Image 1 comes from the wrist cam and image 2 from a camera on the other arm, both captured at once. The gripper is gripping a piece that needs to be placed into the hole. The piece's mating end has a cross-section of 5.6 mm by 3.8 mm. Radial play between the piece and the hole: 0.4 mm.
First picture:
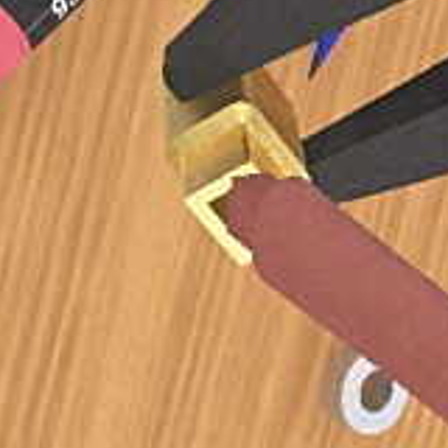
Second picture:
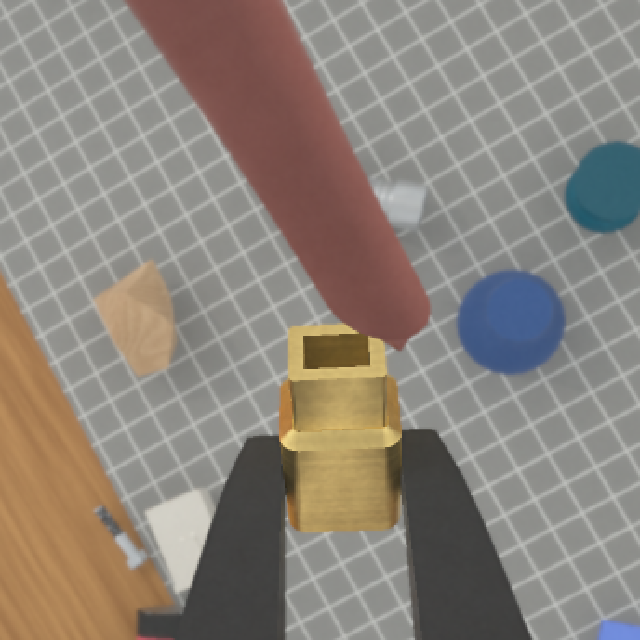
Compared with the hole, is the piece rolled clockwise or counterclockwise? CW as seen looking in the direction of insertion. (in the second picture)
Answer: Clockwise
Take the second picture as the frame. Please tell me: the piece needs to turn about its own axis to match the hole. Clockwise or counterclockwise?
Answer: Counterclockwise
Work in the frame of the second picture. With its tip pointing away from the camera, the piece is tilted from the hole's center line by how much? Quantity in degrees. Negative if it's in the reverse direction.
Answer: 25.2
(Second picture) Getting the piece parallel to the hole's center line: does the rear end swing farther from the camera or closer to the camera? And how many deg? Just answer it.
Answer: 25.2 degrees farther
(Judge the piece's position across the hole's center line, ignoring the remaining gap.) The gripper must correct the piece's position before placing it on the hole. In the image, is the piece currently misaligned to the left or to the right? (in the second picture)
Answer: To the right
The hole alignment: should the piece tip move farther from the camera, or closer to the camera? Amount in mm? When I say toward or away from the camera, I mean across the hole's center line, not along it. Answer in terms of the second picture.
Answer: 2.5 mm farther
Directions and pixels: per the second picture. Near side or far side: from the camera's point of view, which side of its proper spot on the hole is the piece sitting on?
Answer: Near side
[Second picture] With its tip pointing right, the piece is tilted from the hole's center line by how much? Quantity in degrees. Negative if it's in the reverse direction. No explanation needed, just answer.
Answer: 12.4
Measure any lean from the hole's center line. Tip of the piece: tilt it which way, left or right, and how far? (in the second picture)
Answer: 12.4° to the left
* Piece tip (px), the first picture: (245, 200)
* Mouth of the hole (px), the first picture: (245, 215)
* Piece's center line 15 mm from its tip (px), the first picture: (343, 276)
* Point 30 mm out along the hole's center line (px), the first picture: (277, 415)
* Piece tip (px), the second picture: (388, 321)
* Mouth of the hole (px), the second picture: (336, 350)
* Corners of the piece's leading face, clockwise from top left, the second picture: (376, 289), (425, 319), (400, 353), (351, 322)
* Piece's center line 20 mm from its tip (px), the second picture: (333, 225)
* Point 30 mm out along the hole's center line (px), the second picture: (322, 68)
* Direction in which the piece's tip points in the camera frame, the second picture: [0.34, 0.26, 0.90]
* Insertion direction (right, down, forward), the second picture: [0.11, 0.66, 0.74]
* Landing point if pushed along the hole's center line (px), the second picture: (388, 368)
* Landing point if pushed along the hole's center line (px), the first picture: (240, 165)
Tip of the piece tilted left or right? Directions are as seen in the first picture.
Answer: Left
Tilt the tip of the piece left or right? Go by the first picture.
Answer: Right
